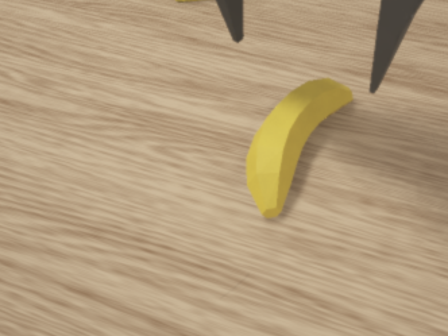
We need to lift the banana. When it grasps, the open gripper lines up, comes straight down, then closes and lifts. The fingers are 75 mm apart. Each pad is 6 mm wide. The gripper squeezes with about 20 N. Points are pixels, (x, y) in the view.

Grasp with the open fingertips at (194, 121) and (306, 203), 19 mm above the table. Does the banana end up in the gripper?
No.
